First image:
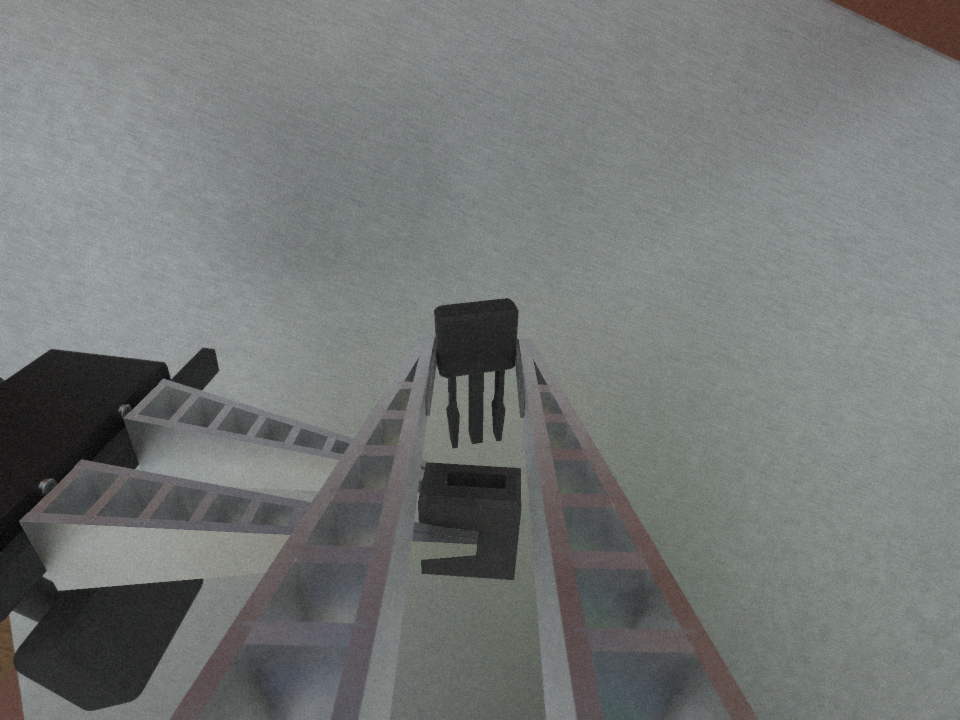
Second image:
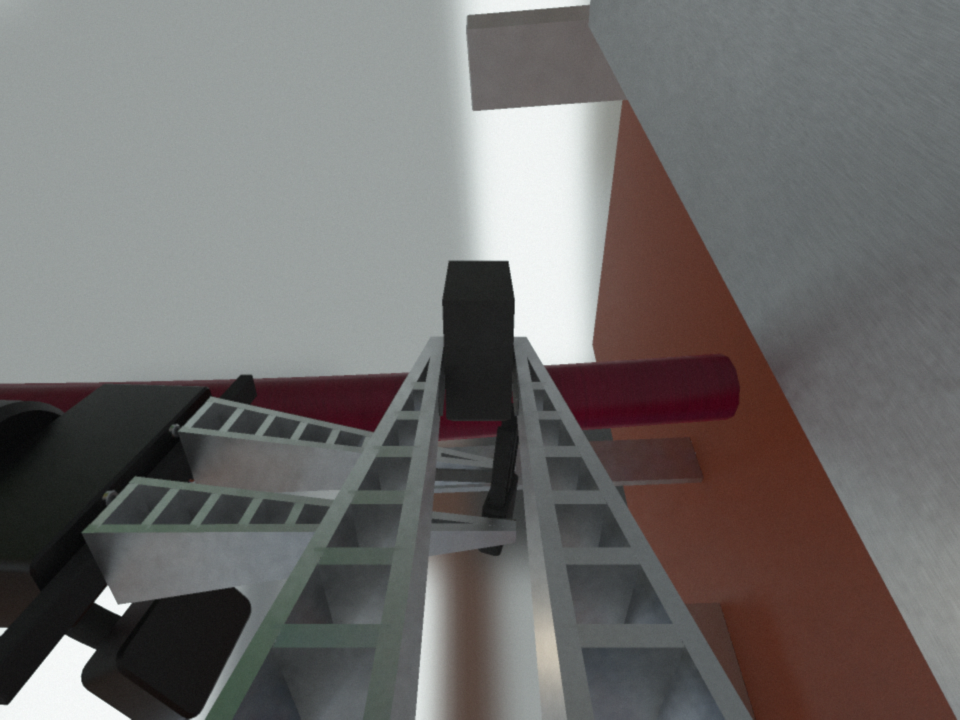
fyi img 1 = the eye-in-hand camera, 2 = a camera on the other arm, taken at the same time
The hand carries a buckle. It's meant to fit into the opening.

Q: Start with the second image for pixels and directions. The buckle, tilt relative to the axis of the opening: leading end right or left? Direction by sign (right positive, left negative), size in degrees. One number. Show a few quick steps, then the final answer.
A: Leading end at (511, 416)
30 mm back along its center line: (500, 494)
If it were straight, that would be at (508, 493)
The difference has a component of 7.4 px left
At about 3.1 px/mm, that's 7.4 / 3.1 = 2.4 mm
Its back end leans asin(2.4 / 30) = 5° that way, so its leading end points right
=> 5
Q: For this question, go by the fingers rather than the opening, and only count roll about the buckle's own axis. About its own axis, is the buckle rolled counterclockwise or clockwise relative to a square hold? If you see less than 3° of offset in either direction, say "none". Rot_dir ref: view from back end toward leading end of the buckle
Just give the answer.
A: counterclockwise
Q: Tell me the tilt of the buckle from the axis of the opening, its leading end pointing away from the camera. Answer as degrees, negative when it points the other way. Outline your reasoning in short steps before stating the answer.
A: Leading end at (511, 416)
30 mm back along its center line: (500, 494)
If it were straight, that would be at (508, 493)
The difference has a component of 1.1 px closer to the camera
At about 2.16 px/mm, that's 1.1 / 2.16 = 0.5 mm
Its back end leans asin(0.5 / 30) = 1° that way, so its leading end points farther from the camera
=> 1
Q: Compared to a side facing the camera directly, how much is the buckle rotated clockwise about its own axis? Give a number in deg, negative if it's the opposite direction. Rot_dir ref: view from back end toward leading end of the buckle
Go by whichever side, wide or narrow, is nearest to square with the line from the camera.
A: -9
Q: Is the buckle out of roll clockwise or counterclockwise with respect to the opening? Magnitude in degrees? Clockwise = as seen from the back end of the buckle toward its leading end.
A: 16° counterclockwise
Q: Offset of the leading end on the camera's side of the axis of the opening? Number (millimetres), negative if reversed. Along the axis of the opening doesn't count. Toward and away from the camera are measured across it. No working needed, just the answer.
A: 0.5
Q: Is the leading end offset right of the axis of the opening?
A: yes
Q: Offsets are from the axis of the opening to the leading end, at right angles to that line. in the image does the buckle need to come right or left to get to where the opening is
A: left
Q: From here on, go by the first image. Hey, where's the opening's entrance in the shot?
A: (476, 479)
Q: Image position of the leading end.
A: (475, 439)
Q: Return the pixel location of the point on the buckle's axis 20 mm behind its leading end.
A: (475, 389)
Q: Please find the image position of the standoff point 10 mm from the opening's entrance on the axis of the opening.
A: (476, 455)
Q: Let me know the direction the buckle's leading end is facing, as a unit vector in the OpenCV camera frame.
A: [-0.01, 0.80, 0.61]
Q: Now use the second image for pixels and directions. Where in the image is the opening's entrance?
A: (480, 391)
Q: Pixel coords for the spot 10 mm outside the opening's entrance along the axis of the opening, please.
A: (480, 419)
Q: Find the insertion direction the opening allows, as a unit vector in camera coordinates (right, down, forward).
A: [0.00, -0.88, -0.48]
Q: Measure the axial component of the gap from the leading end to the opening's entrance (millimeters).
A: 8.2
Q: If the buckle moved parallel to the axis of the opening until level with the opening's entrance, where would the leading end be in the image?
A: (512, 393)
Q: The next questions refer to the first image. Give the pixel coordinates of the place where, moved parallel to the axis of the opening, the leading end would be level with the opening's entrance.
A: (475, 458)
